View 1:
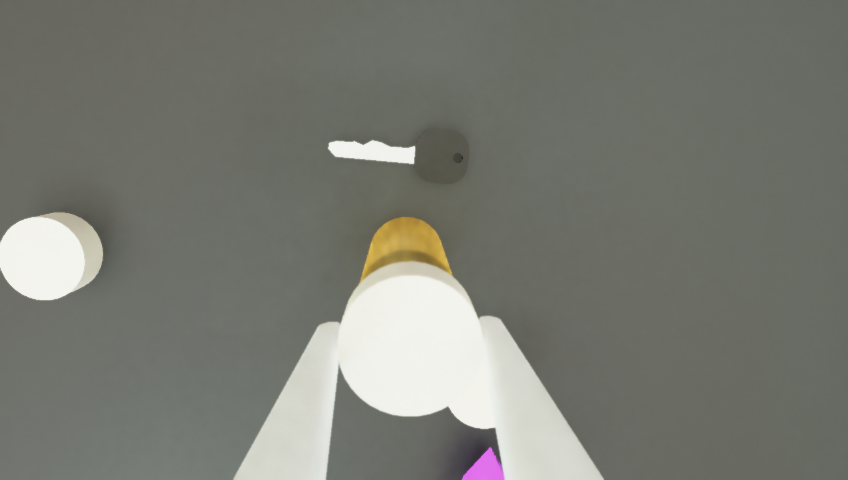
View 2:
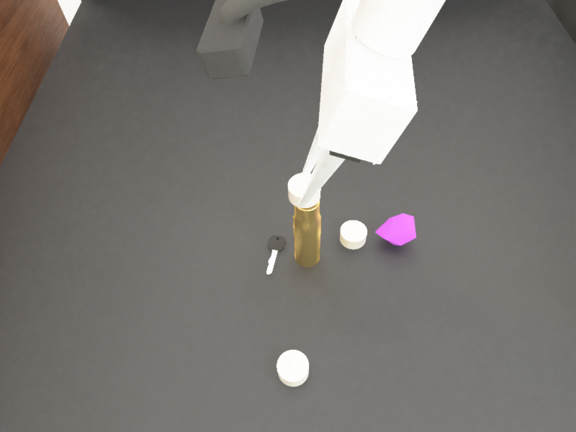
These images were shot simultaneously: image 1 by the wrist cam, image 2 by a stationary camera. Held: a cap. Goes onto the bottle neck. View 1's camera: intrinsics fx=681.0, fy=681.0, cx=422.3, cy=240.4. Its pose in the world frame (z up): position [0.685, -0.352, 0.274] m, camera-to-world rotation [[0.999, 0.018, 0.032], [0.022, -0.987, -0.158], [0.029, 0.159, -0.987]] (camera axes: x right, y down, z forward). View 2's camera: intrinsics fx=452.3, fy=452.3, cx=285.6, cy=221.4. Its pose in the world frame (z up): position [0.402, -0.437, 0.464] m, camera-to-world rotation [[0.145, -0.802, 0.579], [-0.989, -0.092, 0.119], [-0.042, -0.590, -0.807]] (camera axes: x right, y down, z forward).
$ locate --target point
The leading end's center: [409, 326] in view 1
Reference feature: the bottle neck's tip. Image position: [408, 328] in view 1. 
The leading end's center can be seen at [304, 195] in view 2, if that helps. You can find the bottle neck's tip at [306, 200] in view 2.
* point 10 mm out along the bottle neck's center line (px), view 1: [408, 340]
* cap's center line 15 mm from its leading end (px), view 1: [410, 345]
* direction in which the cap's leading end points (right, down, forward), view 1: [-0.03, -0.16, 0.99]
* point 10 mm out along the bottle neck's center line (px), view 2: [306, 194]
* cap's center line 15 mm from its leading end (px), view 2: [304, 185]
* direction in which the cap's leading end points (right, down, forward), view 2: [0.04, 0.59, 0.81]
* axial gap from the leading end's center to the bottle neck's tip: 6.9 mm
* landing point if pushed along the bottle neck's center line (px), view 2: [304, 200]
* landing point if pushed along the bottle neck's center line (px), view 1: [409, 318]
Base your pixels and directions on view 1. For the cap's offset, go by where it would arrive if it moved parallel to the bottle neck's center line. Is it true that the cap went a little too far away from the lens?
No
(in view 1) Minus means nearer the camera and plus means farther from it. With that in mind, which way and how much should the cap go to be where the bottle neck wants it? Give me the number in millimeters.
+2.5 mm
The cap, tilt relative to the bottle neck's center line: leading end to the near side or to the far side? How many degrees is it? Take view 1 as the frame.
0°
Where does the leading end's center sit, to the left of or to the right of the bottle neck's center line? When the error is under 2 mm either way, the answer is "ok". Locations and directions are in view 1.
ok
